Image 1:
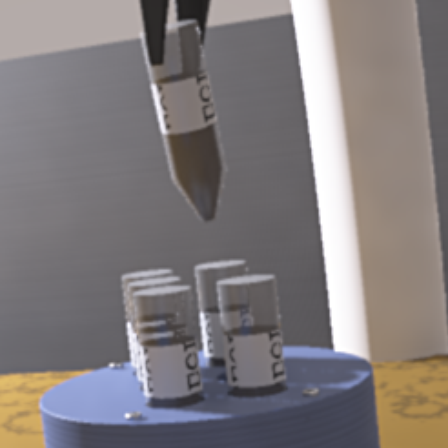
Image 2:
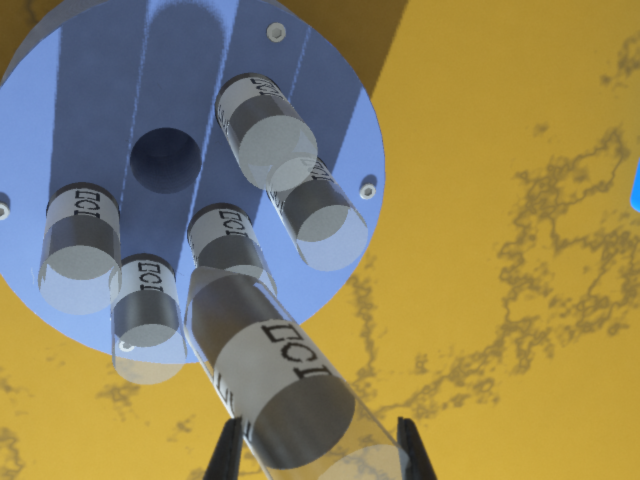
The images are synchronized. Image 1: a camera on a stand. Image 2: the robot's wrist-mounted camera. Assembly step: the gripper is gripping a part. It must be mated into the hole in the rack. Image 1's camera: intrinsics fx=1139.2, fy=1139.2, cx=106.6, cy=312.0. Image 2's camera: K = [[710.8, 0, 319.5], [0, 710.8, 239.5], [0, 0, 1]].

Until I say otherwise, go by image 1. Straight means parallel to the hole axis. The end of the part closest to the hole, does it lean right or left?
It leans right.

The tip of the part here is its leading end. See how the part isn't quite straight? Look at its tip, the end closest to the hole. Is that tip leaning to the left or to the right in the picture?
Right

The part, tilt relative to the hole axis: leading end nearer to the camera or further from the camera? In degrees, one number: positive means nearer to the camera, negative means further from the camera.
-11.0

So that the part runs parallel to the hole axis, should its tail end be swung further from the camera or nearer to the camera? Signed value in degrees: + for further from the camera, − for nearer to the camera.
11.0

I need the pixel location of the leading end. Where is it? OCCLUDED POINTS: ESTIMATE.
(209, 220)

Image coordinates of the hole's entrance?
(243, 375)

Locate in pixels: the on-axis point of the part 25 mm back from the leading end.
(197, 165)

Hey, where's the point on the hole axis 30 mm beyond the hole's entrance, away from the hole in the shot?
(236, 308)

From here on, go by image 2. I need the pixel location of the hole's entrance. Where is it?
(166, 161)

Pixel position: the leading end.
(200, 275)

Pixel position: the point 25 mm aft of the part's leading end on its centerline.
(234, 323)

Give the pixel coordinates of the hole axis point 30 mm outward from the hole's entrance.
(174, 195)

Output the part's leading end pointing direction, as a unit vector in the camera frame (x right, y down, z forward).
[-0.46, -0.43, 0.77]

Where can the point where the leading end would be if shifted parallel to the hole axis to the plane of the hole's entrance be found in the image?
(177, 178)

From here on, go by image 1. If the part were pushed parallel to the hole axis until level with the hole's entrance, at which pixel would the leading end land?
(226, 376)
